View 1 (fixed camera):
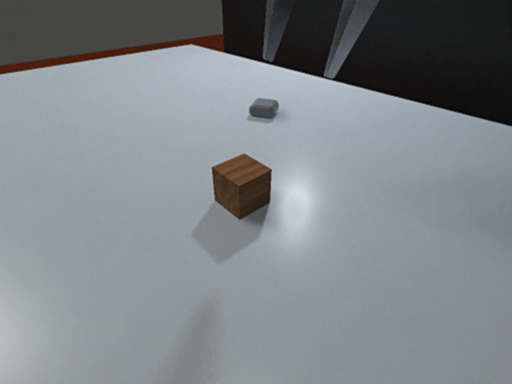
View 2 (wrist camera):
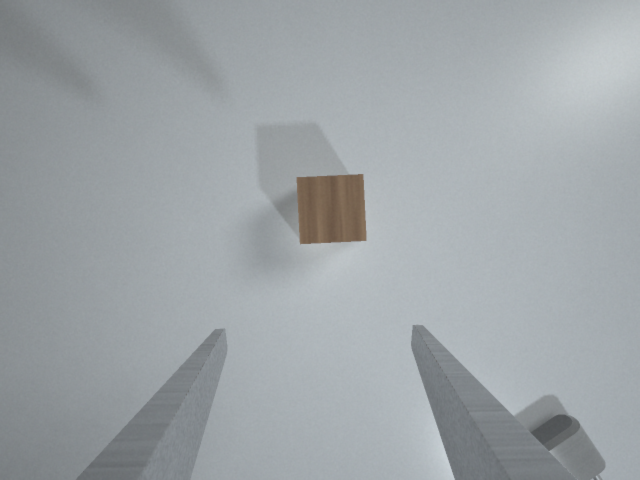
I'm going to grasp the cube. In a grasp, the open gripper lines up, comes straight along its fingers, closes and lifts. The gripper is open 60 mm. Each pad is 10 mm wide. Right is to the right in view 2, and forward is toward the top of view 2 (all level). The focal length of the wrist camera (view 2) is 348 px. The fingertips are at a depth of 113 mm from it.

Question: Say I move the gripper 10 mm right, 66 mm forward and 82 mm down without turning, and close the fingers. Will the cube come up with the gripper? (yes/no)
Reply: yes

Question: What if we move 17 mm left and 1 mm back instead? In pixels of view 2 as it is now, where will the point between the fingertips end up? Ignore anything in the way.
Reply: (266, 341)

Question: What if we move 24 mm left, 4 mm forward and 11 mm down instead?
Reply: (252, 317)

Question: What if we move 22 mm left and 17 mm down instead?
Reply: (260, 323)
